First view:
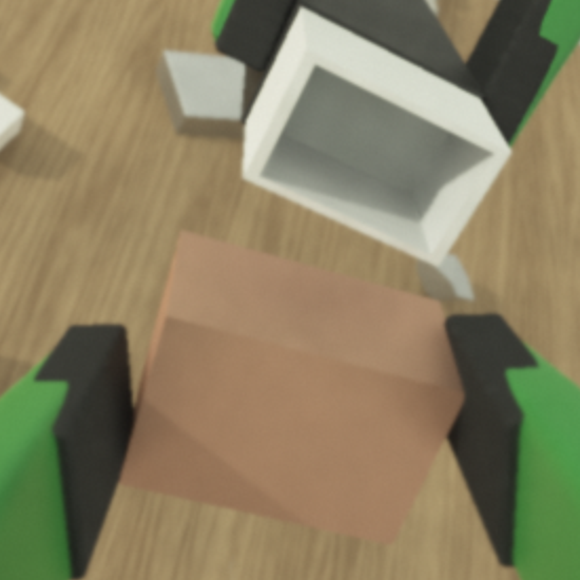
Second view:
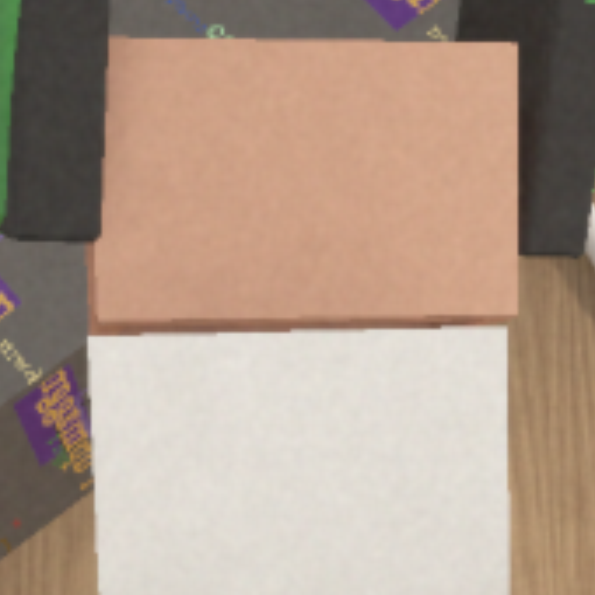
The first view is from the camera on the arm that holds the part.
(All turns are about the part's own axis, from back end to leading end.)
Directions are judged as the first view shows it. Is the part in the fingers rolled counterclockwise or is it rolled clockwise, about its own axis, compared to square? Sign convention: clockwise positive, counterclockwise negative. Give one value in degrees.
19
